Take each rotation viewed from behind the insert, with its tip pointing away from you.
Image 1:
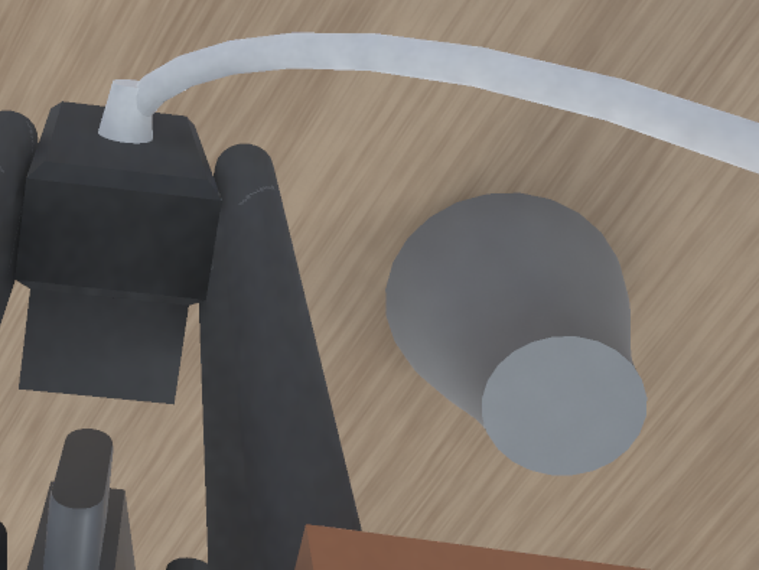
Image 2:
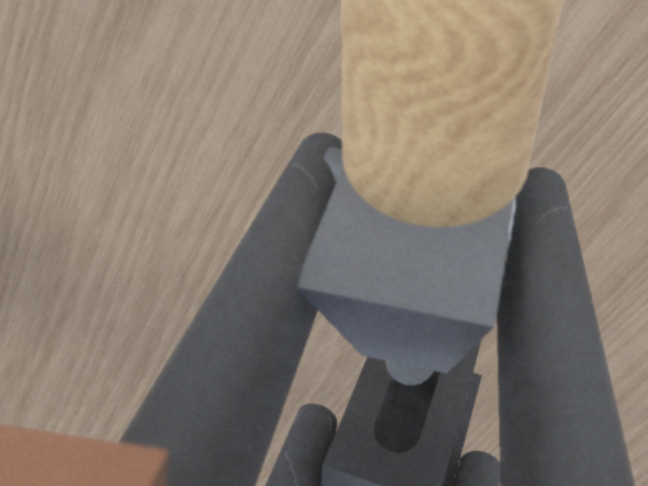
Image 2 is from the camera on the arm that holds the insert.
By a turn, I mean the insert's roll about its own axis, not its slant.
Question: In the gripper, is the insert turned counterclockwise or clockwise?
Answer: clockwise
